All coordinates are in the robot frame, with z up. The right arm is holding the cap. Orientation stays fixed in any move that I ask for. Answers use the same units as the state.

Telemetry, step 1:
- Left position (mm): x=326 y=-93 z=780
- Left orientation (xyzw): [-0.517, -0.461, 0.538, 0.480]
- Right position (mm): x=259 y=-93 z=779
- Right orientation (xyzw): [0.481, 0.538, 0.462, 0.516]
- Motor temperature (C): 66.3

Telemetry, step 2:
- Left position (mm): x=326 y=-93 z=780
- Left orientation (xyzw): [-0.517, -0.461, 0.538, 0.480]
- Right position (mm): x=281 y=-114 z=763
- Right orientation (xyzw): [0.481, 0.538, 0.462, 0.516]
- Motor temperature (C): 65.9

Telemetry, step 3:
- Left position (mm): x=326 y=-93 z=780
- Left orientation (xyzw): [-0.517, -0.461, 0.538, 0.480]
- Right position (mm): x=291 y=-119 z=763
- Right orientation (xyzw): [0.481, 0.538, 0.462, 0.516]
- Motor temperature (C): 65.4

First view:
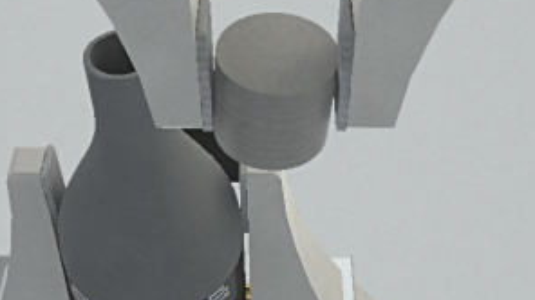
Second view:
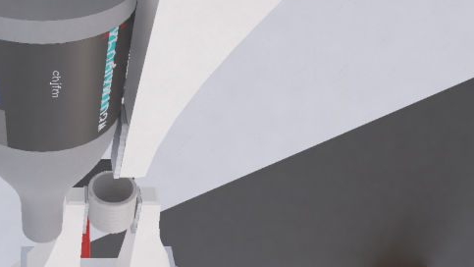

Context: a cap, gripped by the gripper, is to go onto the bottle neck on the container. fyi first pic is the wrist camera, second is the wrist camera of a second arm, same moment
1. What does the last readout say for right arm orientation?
[0.481, 0.538, 0.462, 0.516]
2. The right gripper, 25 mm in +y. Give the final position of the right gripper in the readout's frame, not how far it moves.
x=291 y=-94 z=763
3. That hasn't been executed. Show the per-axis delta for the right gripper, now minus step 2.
x=10 y=-5 z=0
